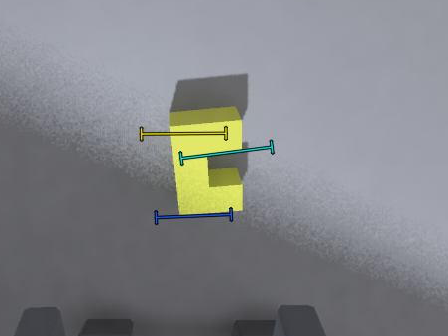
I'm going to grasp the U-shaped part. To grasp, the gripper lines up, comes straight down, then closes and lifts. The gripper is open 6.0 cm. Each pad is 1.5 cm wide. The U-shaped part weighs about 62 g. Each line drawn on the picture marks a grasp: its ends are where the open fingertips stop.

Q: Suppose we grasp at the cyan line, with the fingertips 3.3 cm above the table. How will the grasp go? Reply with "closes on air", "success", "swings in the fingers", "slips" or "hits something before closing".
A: closes on air
